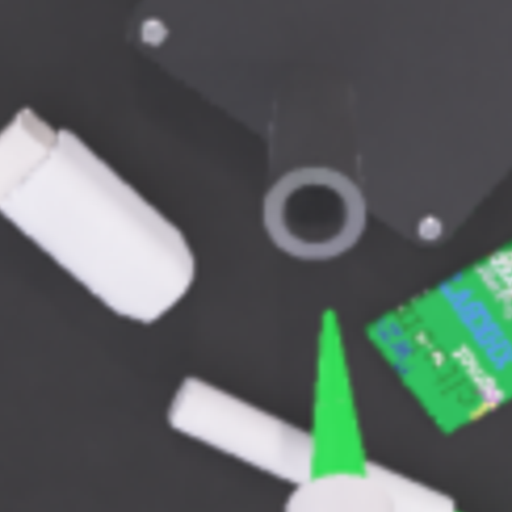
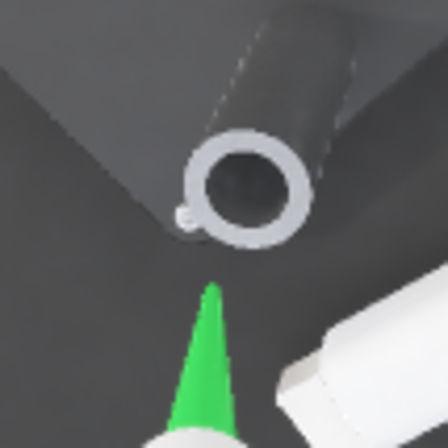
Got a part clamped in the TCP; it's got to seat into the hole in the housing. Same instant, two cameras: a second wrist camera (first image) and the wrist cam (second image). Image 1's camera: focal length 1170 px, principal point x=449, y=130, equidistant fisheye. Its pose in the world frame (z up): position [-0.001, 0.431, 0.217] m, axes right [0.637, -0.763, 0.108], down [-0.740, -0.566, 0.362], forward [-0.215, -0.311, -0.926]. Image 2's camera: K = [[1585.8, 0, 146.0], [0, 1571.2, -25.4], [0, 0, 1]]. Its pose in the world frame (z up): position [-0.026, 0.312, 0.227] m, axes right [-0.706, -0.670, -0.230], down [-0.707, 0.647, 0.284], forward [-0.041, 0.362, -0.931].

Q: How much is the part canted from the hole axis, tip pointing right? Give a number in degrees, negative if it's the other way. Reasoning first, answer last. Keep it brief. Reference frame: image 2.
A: Tip at x=212, y=290
20 mm back along its center line: x=204, y=401
If it were straight, that would be at x=168, y=397
The difference has a component of 34.0 px right
At about 11.61 px/mm, that's 34.0 / 11.61 = 2.9 mm
Its rear end leans asin(2.9 / 20) = 8° that way, so its tip points left
Answer: -8

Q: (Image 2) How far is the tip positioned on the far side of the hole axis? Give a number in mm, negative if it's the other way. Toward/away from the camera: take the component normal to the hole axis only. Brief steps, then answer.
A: Image 2: tip at x=212, y=290, hole at x=246, y=189
Image 1: tip at x=329, y=315, hole at x=314, y=214
Let g be the gap along the axis, d the offset away from image 2's camera, and s the offset to the right in image 2
s ≈ 0.7 mm
In image 2 it looks 10.5 mm out along the axis: 0.44 g + 0.9 d = 10.5
In image 1 it looks 12.8 mm out along the axis: 0.43 g - 0.21 d + 0.88 s = 12.8
Solving: g = 27.5 mm, d = -1.8 mm
Answer: -1.8
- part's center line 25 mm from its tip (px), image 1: x=337, y=458
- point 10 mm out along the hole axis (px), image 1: x=315, y=244
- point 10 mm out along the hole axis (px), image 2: x=231, y=227
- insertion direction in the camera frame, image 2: [0.23, -0.28, 0.93]
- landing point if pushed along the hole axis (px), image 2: x=258, y=178
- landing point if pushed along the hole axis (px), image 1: x=326, y=221

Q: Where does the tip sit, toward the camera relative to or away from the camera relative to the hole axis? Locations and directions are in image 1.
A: away

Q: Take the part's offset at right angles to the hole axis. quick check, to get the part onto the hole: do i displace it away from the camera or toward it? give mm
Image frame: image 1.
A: toward the camera, 1.2 mm
